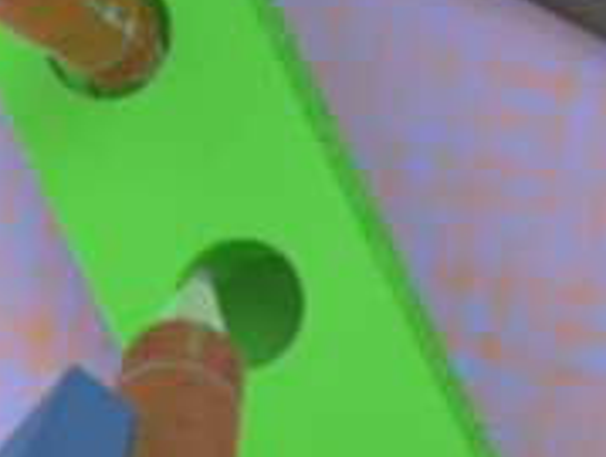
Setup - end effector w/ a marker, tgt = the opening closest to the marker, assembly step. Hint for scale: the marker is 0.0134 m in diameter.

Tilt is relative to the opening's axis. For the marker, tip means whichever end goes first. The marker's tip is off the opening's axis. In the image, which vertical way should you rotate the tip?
Down
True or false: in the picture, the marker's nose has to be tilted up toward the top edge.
False
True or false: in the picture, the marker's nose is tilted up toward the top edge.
True
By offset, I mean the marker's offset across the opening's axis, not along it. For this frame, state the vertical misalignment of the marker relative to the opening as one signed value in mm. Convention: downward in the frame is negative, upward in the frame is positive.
+1.8 mm
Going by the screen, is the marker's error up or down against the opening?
The error is up on the screen.
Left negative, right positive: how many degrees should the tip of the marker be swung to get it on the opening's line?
9°
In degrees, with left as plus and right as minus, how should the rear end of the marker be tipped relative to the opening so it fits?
+9°
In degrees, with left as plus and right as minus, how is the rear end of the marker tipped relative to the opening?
-9°
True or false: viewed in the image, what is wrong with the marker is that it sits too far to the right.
True
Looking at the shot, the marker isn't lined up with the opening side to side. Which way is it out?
Right
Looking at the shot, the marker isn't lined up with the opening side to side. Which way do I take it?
Left
